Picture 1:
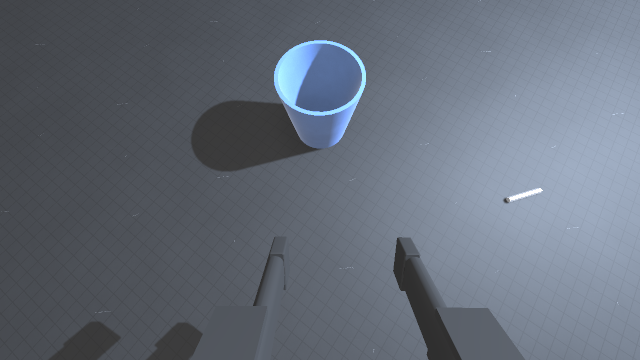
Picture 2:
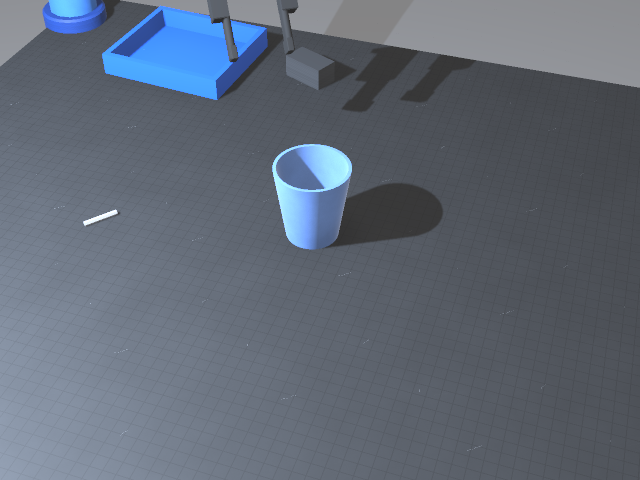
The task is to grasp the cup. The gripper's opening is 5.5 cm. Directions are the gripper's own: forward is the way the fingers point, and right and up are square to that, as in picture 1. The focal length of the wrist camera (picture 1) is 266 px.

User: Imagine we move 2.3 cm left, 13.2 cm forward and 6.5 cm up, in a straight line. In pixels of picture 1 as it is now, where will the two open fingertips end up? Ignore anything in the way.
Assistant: (278, 104) and (339, 104)

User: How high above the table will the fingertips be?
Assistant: 7.0 cm

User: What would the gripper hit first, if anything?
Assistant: The cup

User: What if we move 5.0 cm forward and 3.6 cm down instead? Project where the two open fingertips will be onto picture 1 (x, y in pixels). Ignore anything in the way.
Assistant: (299, 253) and (373, 254)

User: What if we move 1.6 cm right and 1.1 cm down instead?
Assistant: (319, 271) and (422, 272)

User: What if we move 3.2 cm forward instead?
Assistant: (295, 222) and (381, 223)

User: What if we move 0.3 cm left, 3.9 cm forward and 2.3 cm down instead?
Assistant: (292, 247) and (372, 248)
